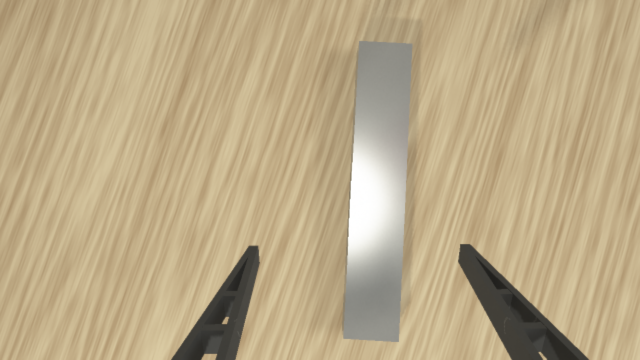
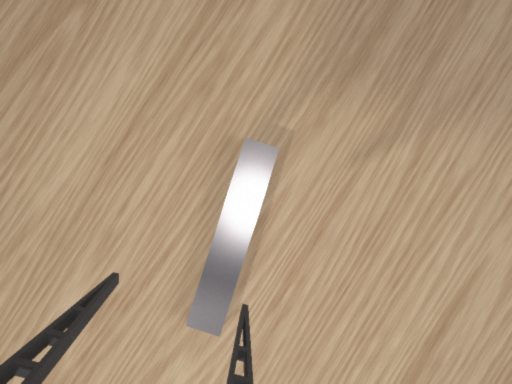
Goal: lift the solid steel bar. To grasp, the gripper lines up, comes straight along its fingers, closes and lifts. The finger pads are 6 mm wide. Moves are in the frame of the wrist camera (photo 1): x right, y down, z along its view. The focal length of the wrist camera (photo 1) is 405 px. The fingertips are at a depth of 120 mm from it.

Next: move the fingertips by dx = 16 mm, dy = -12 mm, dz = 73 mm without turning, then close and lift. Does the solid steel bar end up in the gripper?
Yes.

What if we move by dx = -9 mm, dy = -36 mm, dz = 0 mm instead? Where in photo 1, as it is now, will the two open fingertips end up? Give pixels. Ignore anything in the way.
(229, 132) and (429, 129)

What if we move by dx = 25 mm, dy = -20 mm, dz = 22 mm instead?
(340, 185) and (510, 183)
